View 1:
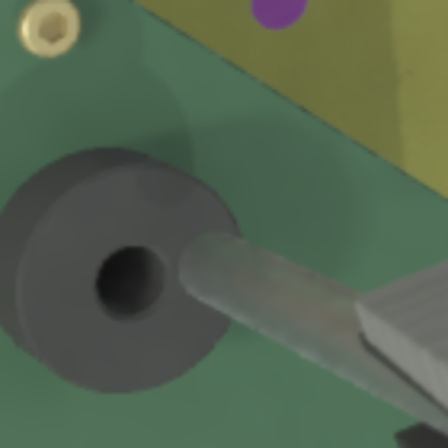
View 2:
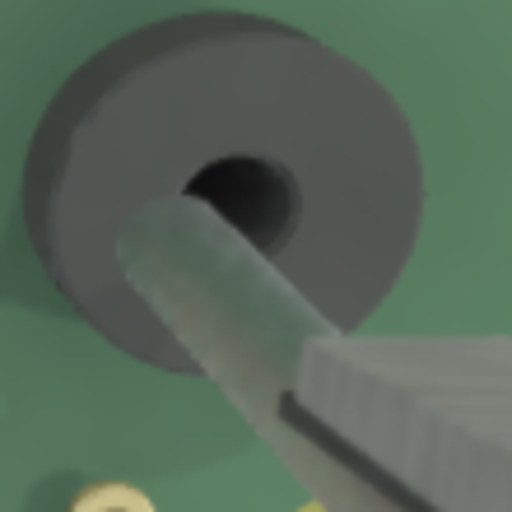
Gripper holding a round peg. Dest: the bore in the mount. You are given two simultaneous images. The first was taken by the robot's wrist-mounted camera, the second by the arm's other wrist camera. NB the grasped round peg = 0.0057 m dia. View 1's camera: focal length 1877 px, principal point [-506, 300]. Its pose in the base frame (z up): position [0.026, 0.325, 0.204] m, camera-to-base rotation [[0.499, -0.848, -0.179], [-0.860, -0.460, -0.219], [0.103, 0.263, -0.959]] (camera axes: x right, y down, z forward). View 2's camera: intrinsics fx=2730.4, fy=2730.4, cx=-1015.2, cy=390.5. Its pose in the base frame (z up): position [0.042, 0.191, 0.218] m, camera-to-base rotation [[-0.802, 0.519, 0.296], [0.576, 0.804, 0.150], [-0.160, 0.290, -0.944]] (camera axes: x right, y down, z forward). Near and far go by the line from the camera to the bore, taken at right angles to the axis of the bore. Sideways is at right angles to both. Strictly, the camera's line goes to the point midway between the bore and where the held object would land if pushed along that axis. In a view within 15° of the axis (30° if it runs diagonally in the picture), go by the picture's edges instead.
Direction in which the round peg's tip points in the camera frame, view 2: [0.13, -0.35, 0.93]
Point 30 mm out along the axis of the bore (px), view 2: [415, 360]

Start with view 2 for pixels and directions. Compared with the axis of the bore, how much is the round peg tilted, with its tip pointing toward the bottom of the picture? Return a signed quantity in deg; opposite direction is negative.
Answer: -3.3
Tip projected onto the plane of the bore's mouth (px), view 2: [145, 220]
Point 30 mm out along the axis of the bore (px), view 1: [323, 394]
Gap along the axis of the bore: 5 mm
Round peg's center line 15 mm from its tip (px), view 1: [295, 306]
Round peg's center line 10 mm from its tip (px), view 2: [220, 298]
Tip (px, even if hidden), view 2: [166, 240]
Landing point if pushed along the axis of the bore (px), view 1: [182, 249]

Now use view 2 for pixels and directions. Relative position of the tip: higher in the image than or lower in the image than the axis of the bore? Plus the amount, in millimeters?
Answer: 1 mm lower

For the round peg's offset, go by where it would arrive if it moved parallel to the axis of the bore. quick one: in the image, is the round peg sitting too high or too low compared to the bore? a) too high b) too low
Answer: b
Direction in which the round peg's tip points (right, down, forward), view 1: [-0.05, -0.23, 0.97]
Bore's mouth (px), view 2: [236, 210]

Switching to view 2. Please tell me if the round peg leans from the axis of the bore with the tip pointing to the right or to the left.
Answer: Left

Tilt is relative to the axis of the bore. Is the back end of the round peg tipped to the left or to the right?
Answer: right
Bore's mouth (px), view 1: [133, 281]
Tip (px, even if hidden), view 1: [209, 264]

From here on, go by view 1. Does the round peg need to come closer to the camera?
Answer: Yes.

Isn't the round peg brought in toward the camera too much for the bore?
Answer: No
